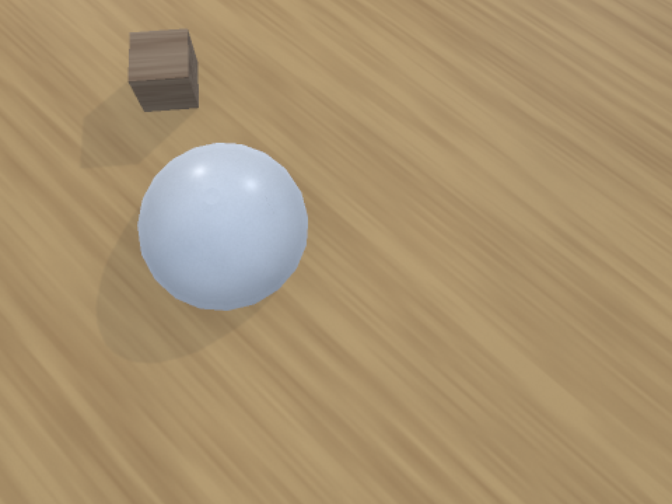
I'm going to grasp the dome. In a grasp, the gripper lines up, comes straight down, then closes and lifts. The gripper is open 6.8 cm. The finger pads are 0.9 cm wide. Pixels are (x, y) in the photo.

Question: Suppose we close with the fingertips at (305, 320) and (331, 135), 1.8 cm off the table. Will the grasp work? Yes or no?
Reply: No
